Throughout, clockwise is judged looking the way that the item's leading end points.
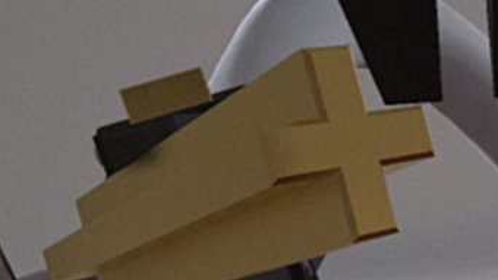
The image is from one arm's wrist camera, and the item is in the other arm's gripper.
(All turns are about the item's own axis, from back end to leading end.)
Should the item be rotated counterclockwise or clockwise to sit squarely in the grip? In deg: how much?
5° clockwise
